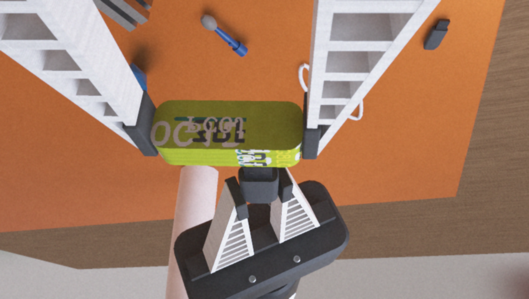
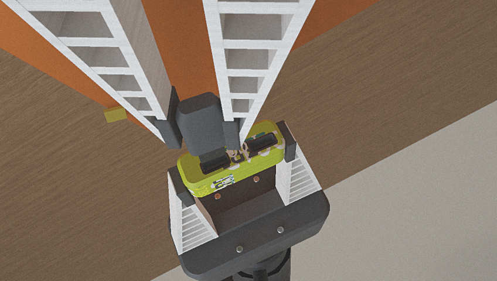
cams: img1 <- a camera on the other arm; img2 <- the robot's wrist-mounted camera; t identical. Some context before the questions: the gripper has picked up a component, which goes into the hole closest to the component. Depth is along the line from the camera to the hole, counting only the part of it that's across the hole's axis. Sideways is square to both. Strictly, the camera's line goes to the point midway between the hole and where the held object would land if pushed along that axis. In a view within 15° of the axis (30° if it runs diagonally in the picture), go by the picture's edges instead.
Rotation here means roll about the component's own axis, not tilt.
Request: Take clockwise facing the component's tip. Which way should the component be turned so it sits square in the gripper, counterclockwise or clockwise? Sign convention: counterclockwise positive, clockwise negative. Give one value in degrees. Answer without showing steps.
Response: 23.7
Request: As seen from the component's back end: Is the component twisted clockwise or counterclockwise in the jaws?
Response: counterclockwise
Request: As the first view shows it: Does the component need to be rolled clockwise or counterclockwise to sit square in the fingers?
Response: counterclockwise
